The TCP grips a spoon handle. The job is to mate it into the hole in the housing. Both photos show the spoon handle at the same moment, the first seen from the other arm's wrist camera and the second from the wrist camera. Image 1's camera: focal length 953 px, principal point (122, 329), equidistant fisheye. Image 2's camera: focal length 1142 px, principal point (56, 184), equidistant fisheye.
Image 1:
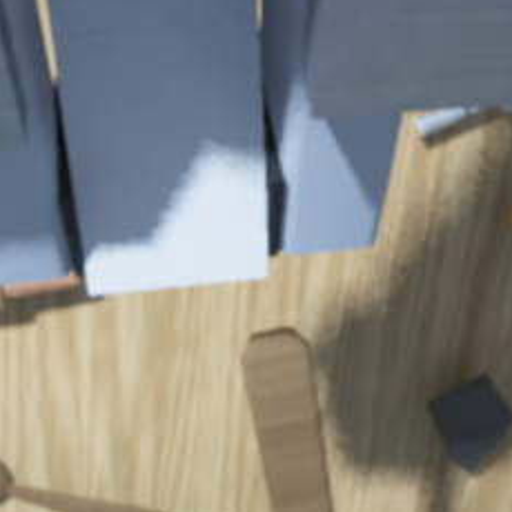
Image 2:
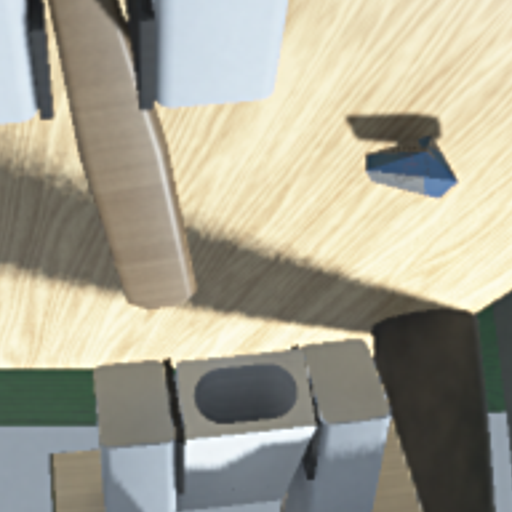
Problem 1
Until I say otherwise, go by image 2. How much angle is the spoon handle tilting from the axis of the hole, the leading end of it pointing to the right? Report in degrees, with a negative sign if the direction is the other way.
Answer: +7.7

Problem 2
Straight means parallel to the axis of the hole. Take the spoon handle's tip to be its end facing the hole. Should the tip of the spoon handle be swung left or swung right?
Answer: It should be swung left.
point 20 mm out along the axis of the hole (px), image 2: (257, 350)

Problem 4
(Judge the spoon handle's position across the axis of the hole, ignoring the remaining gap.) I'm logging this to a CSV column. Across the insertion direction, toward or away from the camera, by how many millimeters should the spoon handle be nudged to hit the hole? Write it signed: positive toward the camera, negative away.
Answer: 4.9
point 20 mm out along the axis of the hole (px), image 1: (183, 365)
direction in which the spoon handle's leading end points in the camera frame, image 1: [-0.24, -0.77, -0.59]
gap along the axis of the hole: 22.8 mm
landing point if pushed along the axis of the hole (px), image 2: (159, 355)
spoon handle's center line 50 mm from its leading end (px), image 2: (120, 138)
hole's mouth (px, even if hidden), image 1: (174, 254)

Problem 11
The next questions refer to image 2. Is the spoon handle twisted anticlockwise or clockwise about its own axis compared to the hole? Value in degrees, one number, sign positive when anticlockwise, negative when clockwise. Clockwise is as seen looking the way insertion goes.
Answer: 0.0

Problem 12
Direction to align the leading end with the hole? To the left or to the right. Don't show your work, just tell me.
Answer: right

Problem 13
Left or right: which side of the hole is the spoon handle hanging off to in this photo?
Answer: left

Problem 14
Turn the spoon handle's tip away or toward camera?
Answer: toward
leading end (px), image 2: (163, 302)
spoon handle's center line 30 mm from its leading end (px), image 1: (294, 460)
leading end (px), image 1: (271, 333)
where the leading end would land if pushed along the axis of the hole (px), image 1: (269, 211)
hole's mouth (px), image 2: (246, 393)
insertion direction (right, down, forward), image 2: [0.06, 0.53, 0.85]
